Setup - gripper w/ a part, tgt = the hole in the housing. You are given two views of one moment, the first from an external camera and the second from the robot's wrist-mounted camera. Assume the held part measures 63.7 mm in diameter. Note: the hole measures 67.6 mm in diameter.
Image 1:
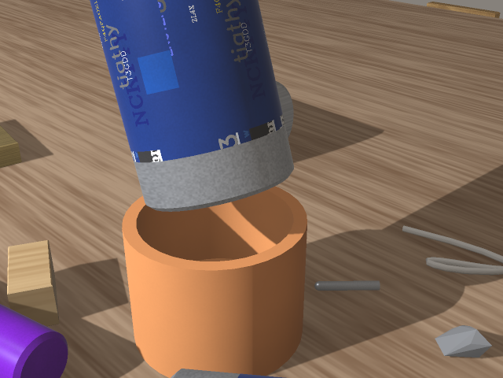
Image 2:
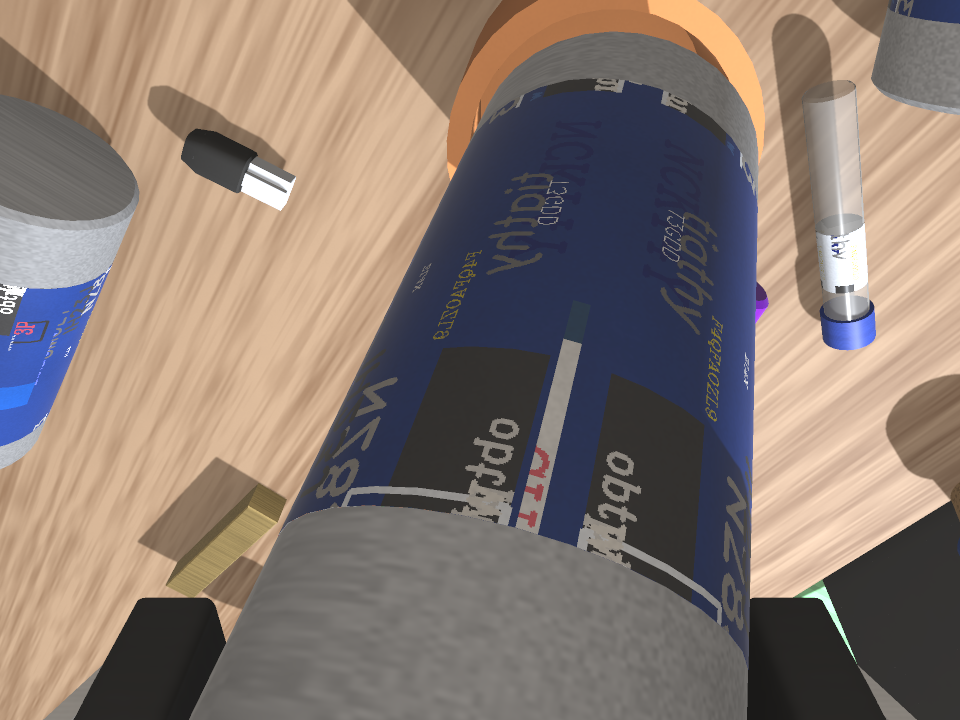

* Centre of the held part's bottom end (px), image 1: [220, 187]
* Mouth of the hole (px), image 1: [215, 217]
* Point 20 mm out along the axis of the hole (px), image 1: [213, 175]
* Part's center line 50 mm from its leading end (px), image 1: [191, 69]
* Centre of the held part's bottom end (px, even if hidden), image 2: [611, 165]
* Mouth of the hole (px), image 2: [601, 157]
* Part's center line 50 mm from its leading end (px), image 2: [573, 318]
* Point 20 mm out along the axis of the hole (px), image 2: [608, 185]
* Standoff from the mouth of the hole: 15.0 mm
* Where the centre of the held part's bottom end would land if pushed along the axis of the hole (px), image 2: [606, 145]
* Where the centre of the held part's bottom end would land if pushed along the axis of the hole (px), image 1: [221, 218]

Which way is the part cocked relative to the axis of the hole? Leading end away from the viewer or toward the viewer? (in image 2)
Toward

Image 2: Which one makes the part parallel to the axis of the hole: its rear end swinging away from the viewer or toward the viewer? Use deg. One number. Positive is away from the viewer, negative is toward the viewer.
-11

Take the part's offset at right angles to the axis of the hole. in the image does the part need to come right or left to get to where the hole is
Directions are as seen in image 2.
left

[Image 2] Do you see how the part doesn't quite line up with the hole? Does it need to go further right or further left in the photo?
It needs to go further left.

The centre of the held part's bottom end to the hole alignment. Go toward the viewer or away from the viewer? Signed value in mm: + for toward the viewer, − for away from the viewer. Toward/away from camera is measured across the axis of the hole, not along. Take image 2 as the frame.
-2.6

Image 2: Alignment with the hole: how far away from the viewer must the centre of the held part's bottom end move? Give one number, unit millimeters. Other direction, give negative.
+2.6

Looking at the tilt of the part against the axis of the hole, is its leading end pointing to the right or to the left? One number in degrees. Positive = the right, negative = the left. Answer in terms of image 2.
+16

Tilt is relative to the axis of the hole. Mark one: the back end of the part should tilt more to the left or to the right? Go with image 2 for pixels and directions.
right
